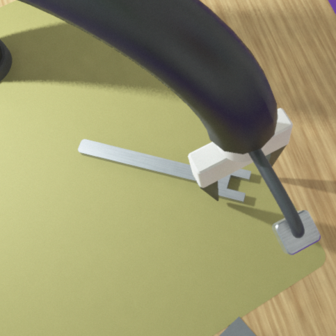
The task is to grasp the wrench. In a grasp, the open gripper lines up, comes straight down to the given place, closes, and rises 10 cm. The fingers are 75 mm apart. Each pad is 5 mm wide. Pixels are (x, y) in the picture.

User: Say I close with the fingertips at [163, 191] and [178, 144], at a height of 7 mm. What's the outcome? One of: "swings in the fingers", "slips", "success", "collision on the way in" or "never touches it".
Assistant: success
